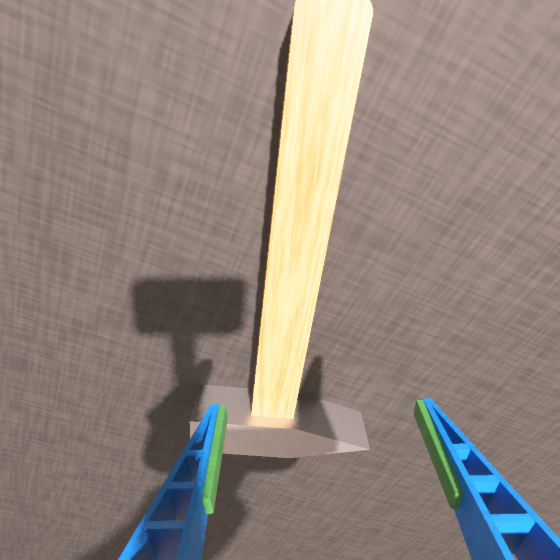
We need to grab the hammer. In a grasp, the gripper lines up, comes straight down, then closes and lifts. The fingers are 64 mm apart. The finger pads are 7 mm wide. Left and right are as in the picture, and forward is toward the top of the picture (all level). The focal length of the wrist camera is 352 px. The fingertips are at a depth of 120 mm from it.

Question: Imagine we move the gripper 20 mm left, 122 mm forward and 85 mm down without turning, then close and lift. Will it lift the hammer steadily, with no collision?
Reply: No

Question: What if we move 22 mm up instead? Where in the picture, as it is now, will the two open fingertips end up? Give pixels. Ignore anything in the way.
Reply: (217, 473) and (439, 468)

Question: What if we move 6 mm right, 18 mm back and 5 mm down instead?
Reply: (247, 433) and (416, 429)

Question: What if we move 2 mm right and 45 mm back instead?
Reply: (241, 485) and (399, 481)

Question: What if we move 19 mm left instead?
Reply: (171, 410) and (357, 406)

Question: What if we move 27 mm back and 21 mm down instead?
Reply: (238, 412) and (385, 408)

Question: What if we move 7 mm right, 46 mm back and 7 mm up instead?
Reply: (251, 504) and (414, 501)

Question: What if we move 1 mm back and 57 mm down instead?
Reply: (242, 314) and (374, 310)
